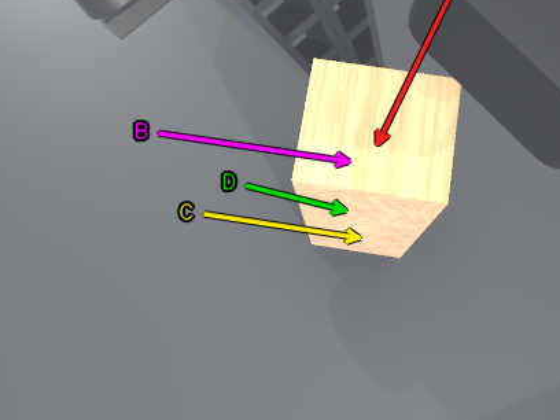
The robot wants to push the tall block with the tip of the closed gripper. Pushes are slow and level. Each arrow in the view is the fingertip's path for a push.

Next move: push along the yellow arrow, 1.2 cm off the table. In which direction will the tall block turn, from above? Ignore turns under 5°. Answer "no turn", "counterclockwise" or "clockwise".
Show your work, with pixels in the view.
The push goes from (205, 214) to (358, 237).
In the view, it goes mostly right.
The center of mass is at (367, 182). Projected to the push's height, it's at (362, 207).
The push's line passes below the center of mass.
Pushing right, below the center of mass, turns it counterclockwise.
Answer: counterclockwise
